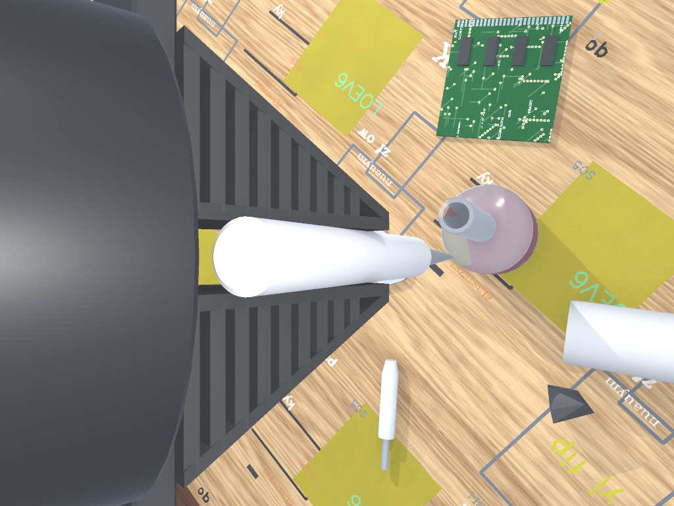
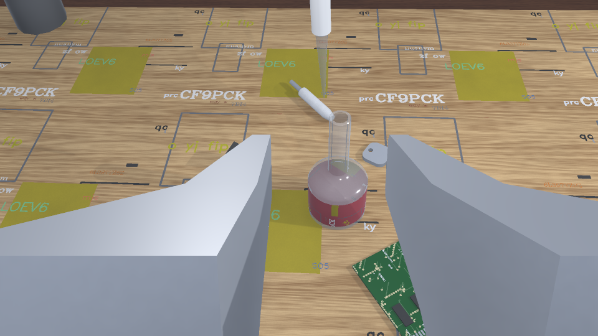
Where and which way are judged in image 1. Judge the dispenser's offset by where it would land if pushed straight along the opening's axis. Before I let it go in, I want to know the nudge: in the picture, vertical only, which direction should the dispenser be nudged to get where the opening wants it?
Up
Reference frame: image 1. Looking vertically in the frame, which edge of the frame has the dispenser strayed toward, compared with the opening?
The bottom edge
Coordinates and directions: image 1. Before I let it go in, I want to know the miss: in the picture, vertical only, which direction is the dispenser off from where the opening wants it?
Down
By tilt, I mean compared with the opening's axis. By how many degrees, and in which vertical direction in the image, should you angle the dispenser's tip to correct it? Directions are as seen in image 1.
2° down
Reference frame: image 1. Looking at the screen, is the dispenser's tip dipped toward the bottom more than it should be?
No
